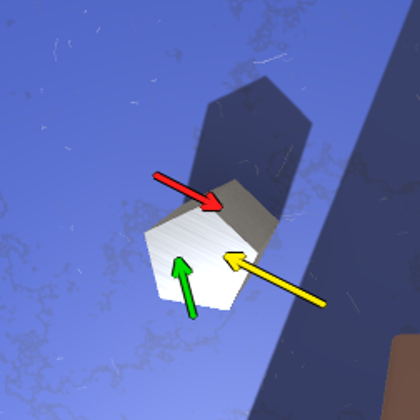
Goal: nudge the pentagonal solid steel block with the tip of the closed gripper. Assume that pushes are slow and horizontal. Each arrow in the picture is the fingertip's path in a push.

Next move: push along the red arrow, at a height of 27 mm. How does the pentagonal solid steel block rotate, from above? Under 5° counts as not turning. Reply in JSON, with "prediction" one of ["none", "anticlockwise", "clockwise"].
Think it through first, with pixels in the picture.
The push goes from (156, 175) to (218, 207).
In the picture, it goes mostly right.
The center of mass is at (215, 242). Projected to the push's height, it's at (210, 248).
The push's line passes above the center of mass.
Pushing right, above the center of mass, turns it clockwise.
Answer: {"prediction": "clockwise"}
